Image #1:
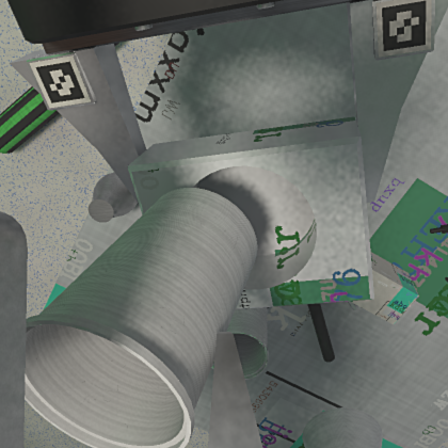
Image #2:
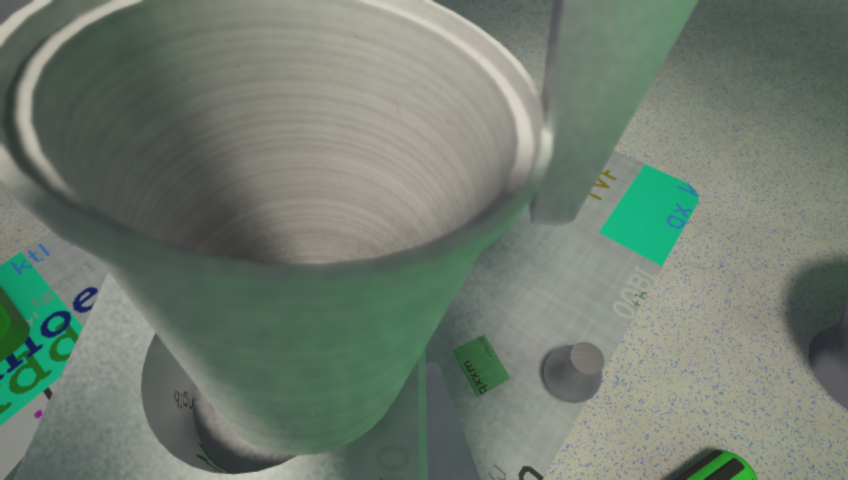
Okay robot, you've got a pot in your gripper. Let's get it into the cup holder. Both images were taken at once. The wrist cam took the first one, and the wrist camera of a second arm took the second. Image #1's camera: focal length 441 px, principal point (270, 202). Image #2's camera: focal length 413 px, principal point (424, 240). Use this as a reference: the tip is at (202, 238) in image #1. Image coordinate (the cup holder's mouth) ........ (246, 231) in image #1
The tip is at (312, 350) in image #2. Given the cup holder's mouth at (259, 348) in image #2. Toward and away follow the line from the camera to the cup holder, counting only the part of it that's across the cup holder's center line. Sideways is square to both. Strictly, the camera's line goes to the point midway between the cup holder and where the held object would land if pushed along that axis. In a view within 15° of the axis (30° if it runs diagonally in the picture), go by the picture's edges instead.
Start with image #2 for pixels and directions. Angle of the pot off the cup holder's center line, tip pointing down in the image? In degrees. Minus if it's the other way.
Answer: 5
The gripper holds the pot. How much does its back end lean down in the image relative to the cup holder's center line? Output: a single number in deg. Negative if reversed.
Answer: -5
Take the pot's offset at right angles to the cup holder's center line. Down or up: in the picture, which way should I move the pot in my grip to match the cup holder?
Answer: up
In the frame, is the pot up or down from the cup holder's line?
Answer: It's down from the line in the frame.
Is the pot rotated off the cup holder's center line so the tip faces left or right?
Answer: Left
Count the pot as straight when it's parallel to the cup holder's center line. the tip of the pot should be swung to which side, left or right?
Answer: right
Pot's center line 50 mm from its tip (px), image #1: (122, 355)
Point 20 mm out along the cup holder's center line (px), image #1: (237, 262)
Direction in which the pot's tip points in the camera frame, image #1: [0.26, -0.50, 0.83]
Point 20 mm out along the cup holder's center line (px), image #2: (226, 311)
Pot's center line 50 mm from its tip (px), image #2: (310, 163)
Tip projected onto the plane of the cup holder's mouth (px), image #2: (319, 362)
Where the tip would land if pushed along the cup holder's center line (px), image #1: (207, 227)
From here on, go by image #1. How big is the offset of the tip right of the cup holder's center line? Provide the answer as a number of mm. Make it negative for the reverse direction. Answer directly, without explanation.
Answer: -13
